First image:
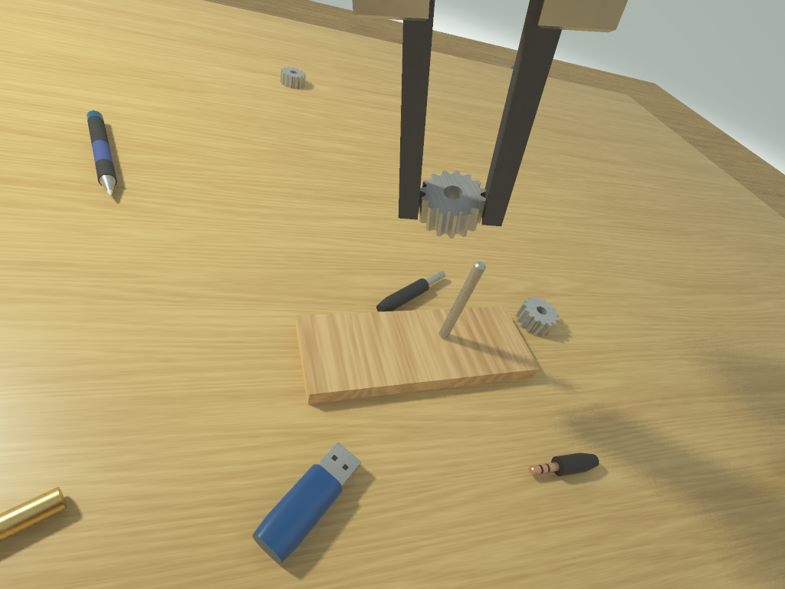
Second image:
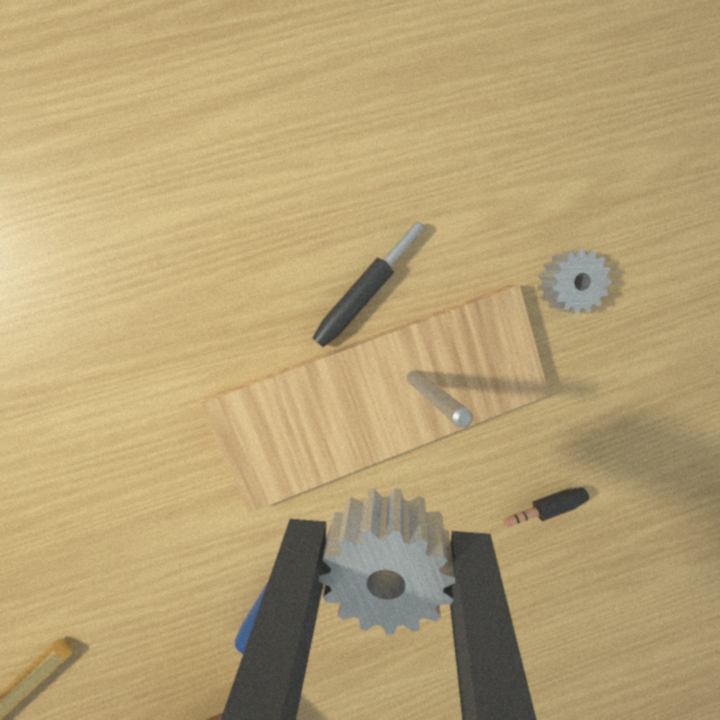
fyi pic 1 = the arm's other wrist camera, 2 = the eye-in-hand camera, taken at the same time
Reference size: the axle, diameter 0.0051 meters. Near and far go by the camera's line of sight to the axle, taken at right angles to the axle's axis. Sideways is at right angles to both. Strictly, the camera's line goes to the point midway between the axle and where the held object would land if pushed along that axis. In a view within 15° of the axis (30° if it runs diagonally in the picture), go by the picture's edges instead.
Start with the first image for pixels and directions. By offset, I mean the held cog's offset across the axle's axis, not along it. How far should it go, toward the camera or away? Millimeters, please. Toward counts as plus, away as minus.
-19.9 mm
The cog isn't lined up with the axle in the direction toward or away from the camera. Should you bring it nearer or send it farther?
Farther
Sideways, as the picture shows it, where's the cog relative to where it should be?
Too far left
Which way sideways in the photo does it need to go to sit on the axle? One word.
right
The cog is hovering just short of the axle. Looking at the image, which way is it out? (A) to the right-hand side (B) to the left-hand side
B
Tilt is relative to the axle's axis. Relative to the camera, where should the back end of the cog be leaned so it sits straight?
Away from the camera
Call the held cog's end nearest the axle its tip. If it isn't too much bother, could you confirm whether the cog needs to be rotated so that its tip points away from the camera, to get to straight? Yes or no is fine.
No
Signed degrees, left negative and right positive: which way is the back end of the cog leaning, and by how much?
-8.8°
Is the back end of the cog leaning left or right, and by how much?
Left, 8.8°
